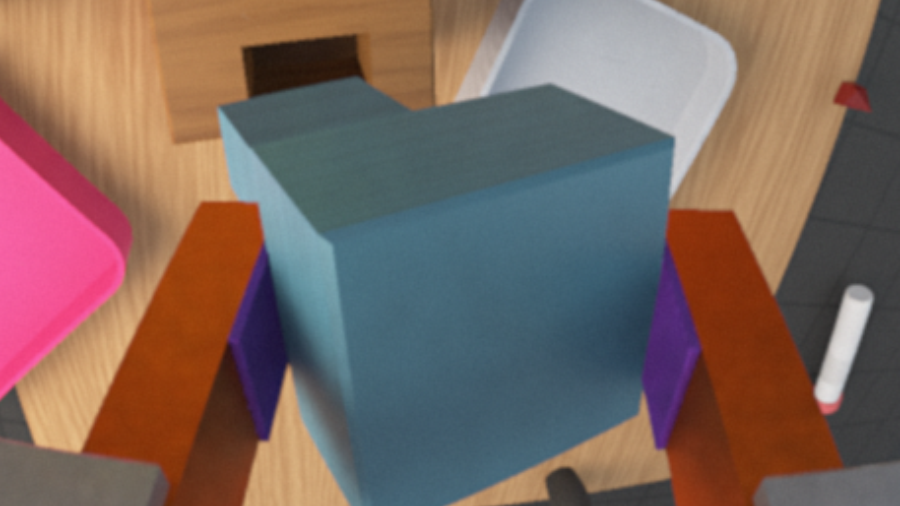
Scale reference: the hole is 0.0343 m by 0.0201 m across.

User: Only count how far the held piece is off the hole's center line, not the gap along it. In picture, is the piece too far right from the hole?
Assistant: No
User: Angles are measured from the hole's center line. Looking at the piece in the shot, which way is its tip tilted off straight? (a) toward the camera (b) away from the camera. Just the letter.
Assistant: b
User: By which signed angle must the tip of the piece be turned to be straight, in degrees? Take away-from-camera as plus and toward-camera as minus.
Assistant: -4.6°
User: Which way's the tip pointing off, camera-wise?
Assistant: Away from the camera.
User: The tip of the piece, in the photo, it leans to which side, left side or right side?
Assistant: left
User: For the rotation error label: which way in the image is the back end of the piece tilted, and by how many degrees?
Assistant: Right, 15.9°
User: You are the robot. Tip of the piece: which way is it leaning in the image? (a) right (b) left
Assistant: b
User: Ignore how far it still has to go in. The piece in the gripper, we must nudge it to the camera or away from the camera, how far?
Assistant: To the camera, 3 mm.
